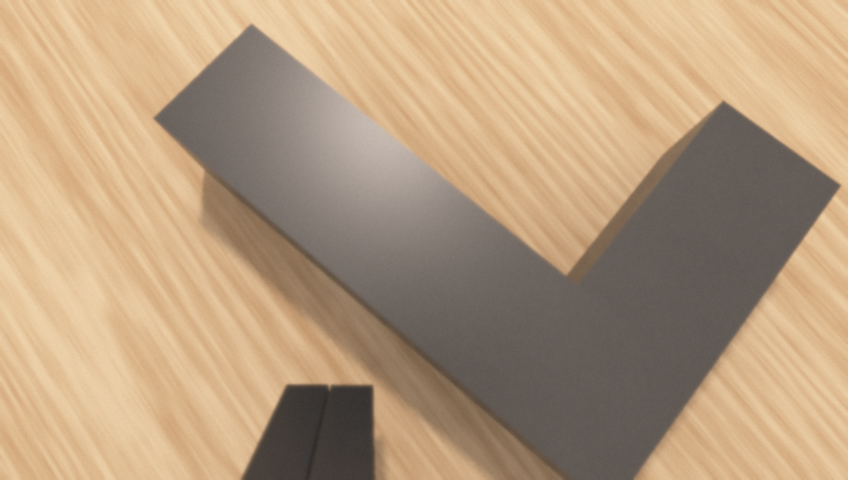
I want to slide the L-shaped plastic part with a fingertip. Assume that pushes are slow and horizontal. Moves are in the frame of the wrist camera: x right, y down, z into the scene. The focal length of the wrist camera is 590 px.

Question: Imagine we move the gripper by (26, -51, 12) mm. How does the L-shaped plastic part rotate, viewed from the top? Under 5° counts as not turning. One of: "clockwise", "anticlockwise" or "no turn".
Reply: clockwise
